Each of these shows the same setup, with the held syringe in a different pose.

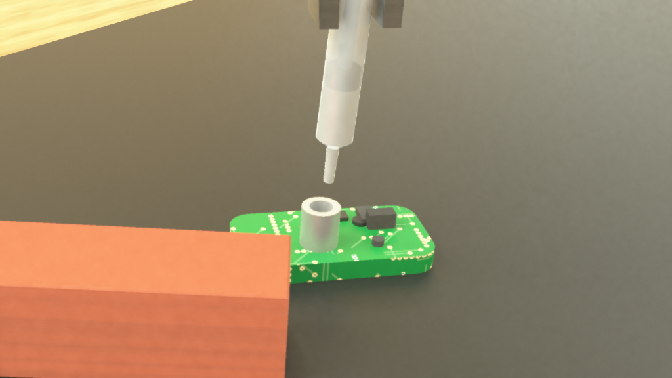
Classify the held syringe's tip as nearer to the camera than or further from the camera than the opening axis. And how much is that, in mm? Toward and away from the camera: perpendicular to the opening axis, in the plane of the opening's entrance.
further, 0.2 mm
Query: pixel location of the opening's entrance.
(321, 206)
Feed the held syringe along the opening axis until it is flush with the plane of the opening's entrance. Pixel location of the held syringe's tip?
(326, 206)

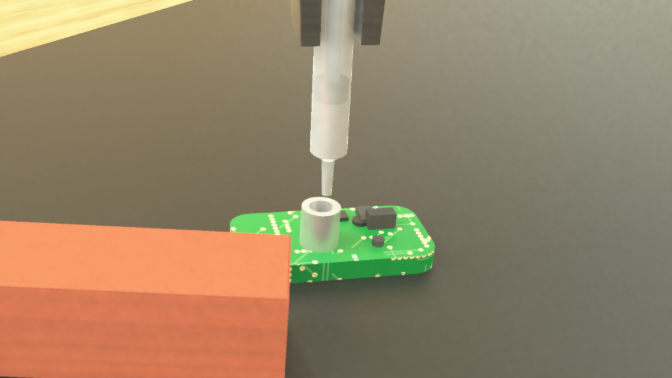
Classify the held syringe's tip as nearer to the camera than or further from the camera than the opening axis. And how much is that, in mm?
further, 0.6 mm
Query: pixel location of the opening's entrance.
(321, 206)
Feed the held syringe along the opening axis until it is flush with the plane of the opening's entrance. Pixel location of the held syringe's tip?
(325, 205)

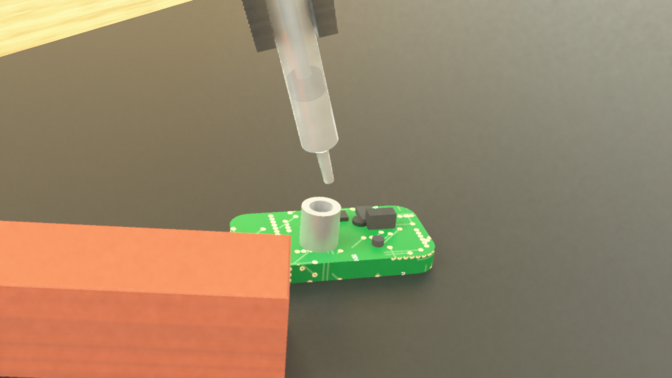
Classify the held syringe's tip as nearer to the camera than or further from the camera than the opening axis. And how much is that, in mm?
further, 0.5 mm
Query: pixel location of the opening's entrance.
(321, 206)
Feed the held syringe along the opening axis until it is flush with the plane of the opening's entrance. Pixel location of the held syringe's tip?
(327, 206)

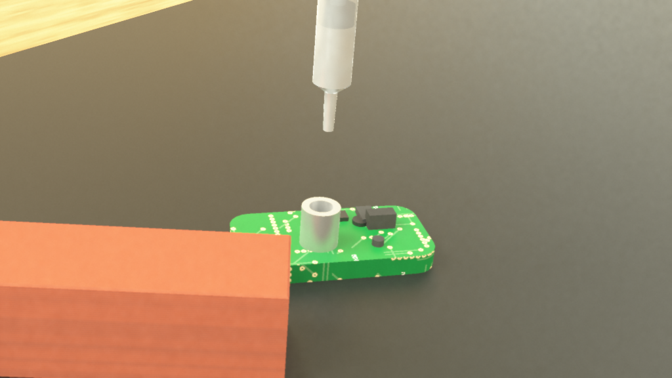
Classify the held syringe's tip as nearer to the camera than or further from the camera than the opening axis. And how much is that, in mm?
nearer, 1.5 mm
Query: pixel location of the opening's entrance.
(321, 206)
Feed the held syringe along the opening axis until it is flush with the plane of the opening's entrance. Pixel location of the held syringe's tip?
(322, 208)
